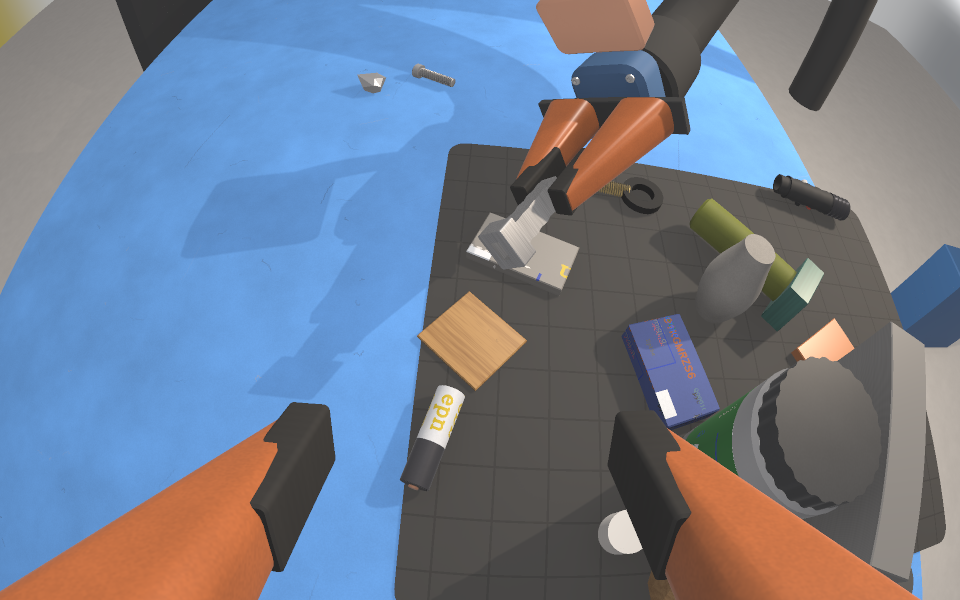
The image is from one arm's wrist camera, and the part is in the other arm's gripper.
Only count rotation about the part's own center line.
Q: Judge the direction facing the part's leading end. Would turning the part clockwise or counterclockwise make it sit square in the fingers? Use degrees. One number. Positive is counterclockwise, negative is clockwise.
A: -18.6
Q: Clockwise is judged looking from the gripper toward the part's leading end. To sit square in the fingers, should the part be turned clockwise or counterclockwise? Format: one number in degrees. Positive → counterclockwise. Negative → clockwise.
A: 18.6
